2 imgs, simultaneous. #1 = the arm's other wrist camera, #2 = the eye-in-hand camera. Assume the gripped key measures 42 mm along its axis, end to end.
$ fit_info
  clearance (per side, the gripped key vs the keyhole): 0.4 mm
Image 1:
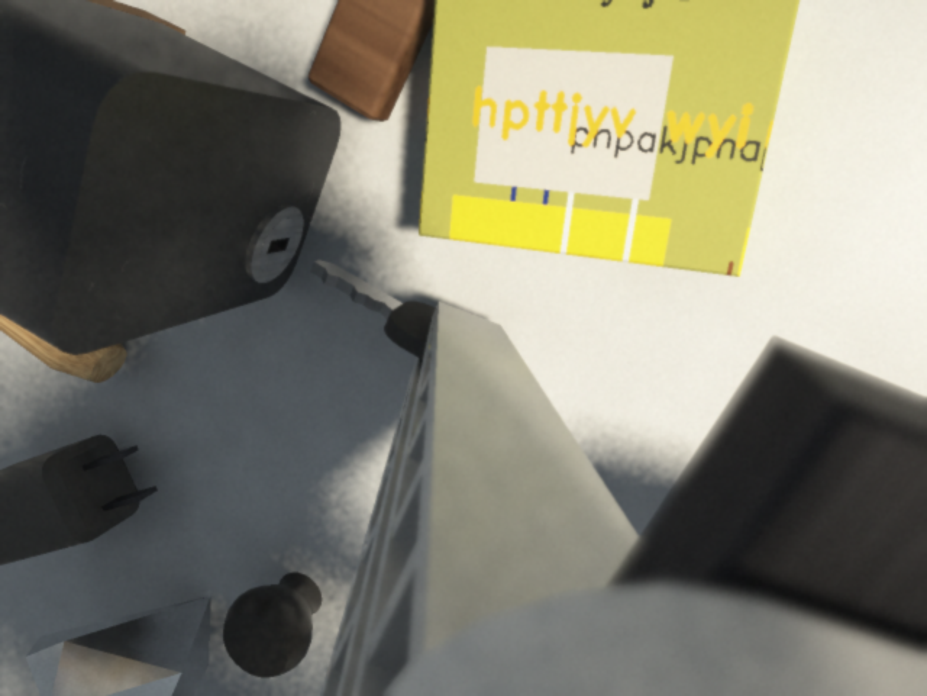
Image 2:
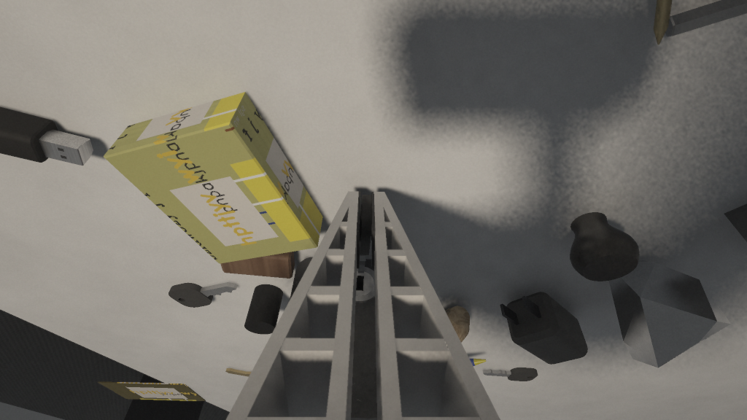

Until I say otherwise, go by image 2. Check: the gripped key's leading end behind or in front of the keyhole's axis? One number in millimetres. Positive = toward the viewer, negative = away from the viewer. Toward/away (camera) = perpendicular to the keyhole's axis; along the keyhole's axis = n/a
-1
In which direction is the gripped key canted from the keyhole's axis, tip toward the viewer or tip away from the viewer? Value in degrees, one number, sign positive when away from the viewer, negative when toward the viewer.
-1.6
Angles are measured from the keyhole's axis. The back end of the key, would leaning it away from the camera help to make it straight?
No
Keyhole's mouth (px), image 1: (278, 245)
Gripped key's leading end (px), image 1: (314, 265)
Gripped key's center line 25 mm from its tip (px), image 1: (408, 320)
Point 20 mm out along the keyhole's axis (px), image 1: (353, 285)
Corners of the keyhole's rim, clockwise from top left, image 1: (270, 240), (290, 237), (285, 250), (266, 254)
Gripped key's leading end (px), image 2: (361, 271)
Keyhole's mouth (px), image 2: (360, 283)
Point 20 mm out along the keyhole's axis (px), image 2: (360, 259)
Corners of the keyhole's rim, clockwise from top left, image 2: (357, 275), (364, 275), (363, 290), (355, 290)
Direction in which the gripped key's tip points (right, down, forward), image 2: [-0.08, 0.69, 0.72]
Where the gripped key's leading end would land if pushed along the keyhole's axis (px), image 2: (360, 282)
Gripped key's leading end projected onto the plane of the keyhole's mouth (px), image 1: (279, 246)
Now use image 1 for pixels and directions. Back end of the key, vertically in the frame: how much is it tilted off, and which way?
1.7°, down
